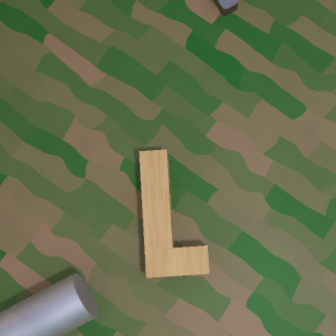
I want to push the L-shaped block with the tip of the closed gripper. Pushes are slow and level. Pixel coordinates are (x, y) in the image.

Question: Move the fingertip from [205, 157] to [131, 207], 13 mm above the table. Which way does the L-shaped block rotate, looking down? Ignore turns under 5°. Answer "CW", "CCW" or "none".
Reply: CCW
